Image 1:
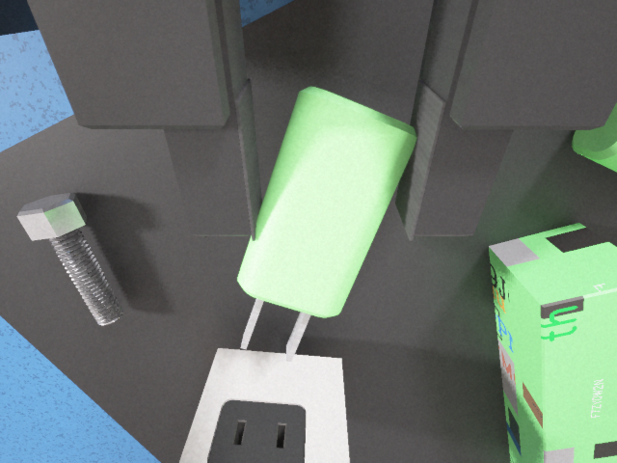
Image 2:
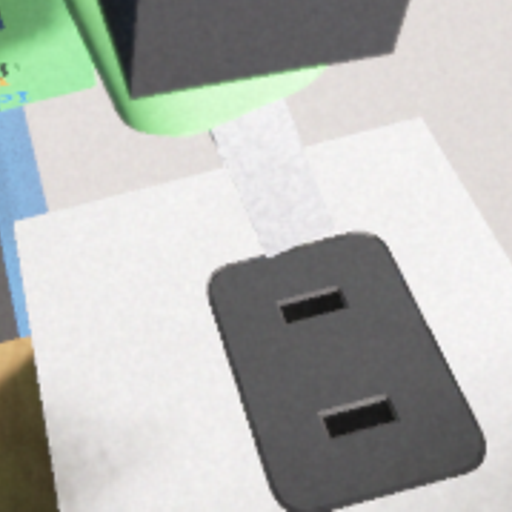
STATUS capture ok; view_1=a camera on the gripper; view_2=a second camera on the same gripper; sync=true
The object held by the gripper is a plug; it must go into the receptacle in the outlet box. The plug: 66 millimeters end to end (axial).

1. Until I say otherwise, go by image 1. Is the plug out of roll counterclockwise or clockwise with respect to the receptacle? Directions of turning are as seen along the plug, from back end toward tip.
counterclockwise

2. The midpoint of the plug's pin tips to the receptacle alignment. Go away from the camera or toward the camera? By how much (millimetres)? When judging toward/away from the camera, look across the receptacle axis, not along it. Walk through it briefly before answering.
Image 1: tip at [266, 348], receptacle at [260, 433]
Image 2: tip at [274, 193], receptacle at [334, 358]
Let g be the gap along the axis, d the offset away from image 1's camera, and s the offset to the right in image 1
s ≈ 0.8 mm
In image 1 it looks 20.4 mm out along the axis: 0.52 g + 0.86 d - 0.01 s = 20.4
In image 2 it looks 13.0 mm out along the axis: 0.47 g - 0.4 d + 0.79 s = 13.0
Solving: g = 30.7 mm, d = 5.2 mm
Answer: toward, 5.2 mm

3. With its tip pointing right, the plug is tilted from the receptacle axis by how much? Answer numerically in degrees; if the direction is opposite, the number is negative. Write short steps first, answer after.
Tip at [266, 348]
50 mm back along its center line: [332, 177]
If it were straight, that would be at [274, 174]
The difference has a component of 61.8 px right
At about 4.52 px/mm, that's 61.8 / 4.52 = 13.7 mm
Its back end leans asin(13.7 / 50) = 16° that way, so its tip points left
Answer: -16

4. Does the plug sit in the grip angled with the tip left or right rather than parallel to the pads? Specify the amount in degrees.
left, 20°

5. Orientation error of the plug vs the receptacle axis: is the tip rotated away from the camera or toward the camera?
toward

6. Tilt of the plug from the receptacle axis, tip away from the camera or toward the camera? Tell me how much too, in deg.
toward, 10°
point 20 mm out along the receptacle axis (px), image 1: [262, 391]
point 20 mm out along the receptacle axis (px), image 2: [331, 251]
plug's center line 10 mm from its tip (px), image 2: [239, 109]
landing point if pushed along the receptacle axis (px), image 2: [287, 368]
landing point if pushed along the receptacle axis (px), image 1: [263, 417]
